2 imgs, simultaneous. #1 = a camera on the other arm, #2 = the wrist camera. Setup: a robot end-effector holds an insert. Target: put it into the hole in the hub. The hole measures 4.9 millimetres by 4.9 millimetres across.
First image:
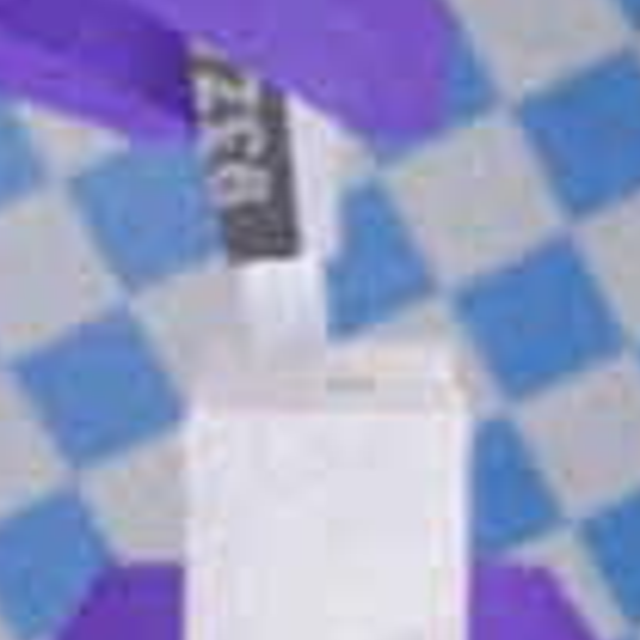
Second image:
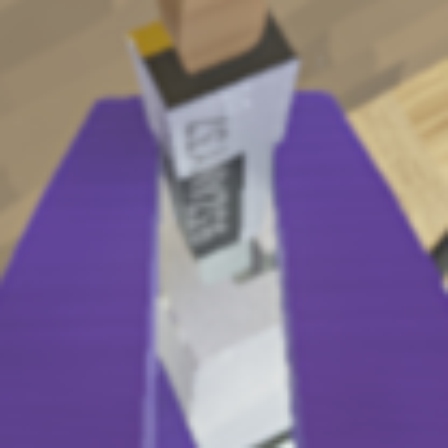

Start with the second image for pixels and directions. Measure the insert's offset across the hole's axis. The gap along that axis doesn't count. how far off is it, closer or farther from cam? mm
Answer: closer, 1.8 mm

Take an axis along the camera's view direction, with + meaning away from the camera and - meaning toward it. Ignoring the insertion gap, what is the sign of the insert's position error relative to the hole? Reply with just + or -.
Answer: -

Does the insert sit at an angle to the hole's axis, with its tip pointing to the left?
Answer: no

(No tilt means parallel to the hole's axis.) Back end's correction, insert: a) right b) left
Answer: a

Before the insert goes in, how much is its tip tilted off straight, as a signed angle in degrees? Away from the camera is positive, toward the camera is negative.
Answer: +3.3°
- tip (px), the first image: (293, 353)
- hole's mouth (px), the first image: (349, 383)
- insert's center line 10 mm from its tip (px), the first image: (277, 186)
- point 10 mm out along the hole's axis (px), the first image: (349, 216)
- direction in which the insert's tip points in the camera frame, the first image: [0.09, 0.99, 0.12]
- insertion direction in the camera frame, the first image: [0.00, 0.99, 0.11]
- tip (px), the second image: (217, 256)
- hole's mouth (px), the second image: (248, 253)
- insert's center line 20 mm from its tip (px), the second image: (214, 140)
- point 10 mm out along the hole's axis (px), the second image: (258, 194)
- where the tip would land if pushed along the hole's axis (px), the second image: (216, 266)
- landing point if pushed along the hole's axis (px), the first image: (293, 383)
